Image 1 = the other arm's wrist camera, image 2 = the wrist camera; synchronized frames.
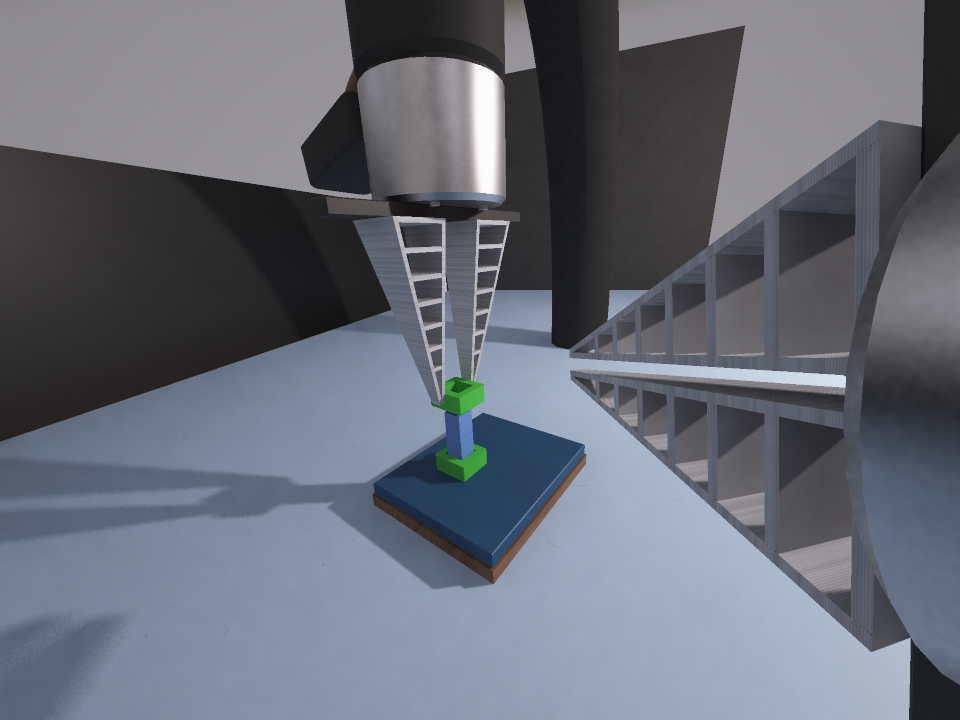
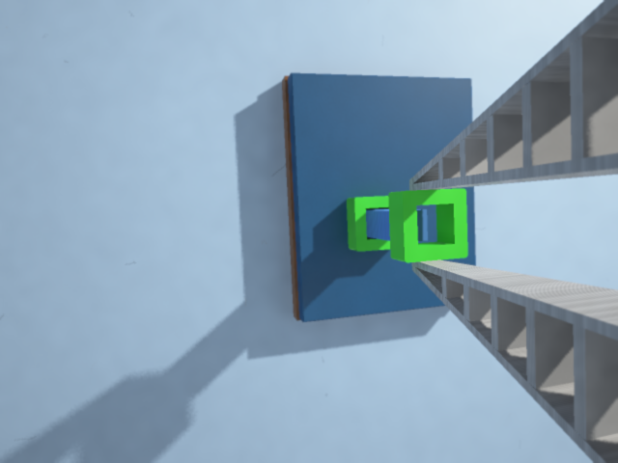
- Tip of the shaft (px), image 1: (457,410)
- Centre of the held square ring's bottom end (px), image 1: (458,403)
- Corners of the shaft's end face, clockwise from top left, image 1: (444,412), (457,404), (471,409), (458,417)
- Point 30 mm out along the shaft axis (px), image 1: (454,361)
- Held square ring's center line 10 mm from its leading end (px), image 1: (457,387)
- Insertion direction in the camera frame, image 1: [0.04, 0.94, 0.34]
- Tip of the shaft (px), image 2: (413,225)
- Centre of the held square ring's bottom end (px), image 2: (419,223)
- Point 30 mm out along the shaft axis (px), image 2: (465,230)
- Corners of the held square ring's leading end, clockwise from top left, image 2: (387,192), (447,189), (449,254), (390,259)
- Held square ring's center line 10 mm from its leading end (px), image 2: (435,225)
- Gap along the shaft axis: 4.5 mm
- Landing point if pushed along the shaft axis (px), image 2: (412,223)
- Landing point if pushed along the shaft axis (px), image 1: (458,410)
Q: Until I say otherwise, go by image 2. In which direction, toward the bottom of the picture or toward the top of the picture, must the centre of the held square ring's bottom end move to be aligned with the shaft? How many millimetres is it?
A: 0.8 mm down
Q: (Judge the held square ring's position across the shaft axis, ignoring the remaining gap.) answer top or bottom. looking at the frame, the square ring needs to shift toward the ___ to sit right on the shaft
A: bottom
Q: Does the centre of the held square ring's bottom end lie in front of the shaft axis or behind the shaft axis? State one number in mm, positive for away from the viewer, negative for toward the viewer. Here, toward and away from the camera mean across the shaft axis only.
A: -0.1
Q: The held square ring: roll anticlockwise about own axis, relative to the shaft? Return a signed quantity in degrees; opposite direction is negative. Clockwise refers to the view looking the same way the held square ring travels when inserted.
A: 0
